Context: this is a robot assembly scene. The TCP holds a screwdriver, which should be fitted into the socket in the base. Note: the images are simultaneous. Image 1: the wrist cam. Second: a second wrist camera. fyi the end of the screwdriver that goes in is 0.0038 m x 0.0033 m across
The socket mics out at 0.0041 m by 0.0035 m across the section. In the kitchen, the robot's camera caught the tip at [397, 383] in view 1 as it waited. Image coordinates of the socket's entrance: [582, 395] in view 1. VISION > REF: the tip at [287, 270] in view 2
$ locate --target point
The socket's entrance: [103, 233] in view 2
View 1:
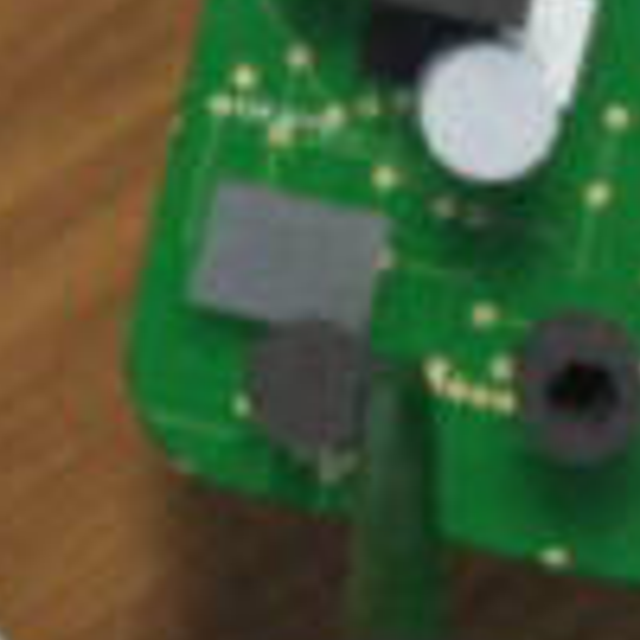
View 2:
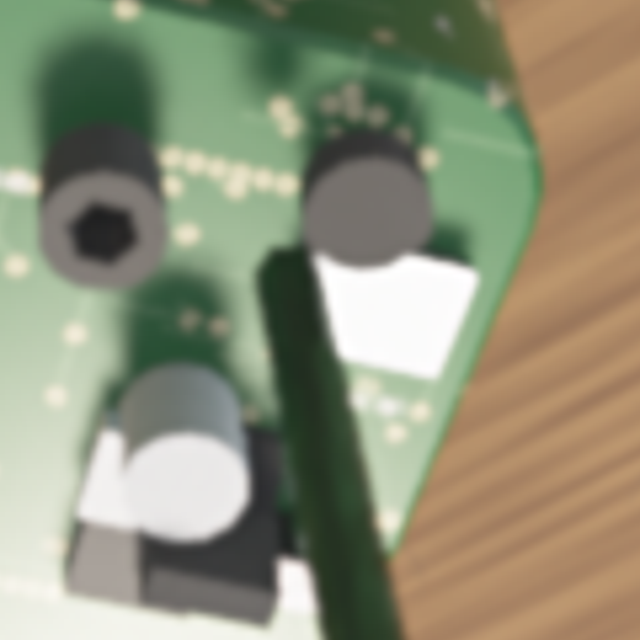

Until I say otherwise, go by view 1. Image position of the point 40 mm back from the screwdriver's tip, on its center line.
[395, 590]
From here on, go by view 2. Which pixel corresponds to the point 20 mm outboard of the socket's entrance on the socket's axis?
[111, 451]
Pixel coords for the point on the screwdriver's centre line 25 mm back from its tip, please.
[345, 554]
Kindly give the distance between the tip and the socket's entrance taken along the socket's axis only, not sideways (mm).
2 mm
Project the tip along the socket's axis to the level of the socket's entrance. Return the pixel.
[285, 252]
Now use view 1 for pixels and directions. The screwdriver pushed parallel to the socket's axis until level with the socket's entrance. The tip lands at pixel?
[396, 376]
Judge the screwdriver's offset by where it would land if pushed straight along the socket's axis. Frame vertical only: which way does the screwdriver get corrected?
Toward the bottom
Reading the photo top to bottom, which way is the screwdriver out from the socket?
Toward the top
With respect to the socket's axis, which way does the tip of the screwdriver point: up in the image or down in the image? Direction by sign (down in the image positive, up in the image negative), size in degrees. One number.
0
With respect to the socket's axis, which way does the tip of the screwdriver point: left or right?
right
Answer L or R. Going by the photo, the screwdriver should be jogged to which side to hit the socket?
R
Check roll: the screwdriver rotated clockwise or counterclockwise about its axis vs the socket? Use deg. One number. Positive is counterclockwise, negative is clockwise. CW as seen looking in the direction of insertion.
+17
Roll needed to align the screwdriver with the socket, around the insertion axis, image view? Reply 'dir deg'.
cw 17
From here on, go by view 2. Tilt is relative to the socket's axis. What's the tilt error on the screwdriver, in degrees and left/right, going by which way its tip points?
2° left
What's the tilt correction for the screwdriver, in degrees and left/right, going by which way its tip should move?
2° right
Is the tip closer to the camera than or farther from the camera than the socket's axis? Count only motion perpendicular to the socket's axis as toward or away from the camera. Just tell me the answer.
farther
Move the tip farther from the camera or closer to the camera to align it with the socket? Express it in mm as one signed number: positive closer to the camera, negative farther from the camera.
+2
